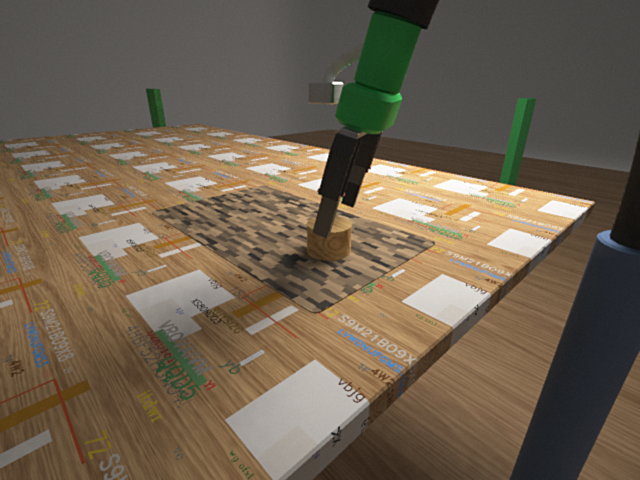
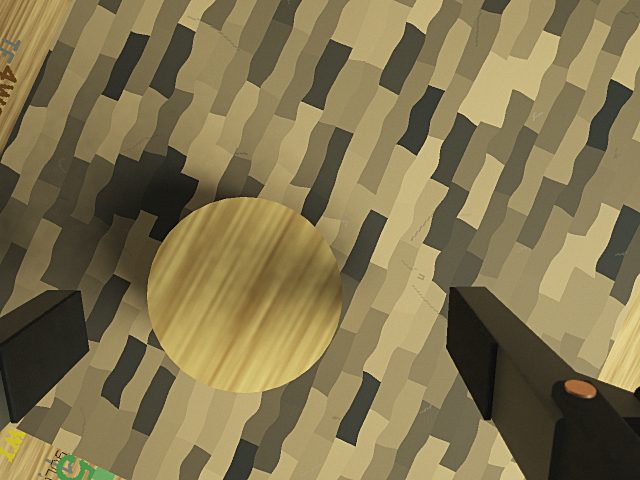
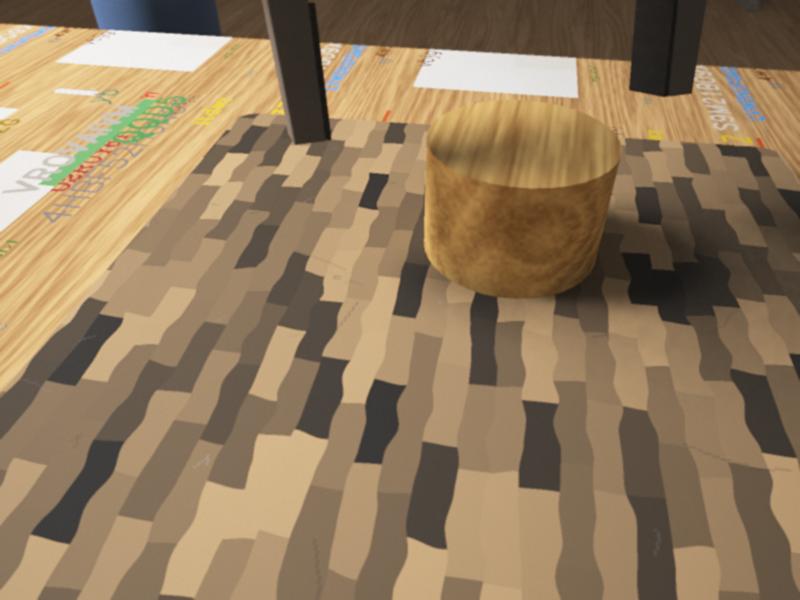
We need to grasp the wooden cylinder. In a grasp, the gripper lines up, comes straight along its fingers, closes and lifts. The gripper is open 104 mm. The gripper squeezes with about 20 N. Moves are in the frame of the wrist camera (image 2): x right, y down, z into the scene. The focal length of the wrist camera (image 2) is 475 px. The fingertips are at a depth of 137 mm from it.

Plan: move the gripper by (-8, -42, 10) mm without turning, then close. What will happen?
It slips out as the fingers close.

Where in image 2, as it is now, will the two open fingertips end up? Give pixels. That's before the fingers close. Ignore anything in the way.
(75, 178) and (411, 174)

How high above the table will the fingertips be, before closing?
36 mm

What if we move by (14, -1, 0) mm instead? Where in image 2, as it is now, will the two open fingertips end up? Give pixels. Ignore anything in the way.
(135, 316) and (497, 313)

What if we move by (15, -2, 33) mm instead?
(172, 299) and (463, 296)

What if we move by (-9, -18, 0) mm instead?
(52, 258) and (414, 254)

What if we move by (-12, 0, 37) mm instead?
(103, 303) and (387, 301)

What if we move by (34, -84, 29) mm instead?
(225, 66) and (523, 62)

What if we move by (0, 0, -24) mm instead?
(36, 337) and (474, 334)

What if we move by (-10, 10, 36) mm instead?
(107, 330) and (392, 328)

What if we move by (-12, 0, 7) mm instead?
(57, 316) and (400, 313)
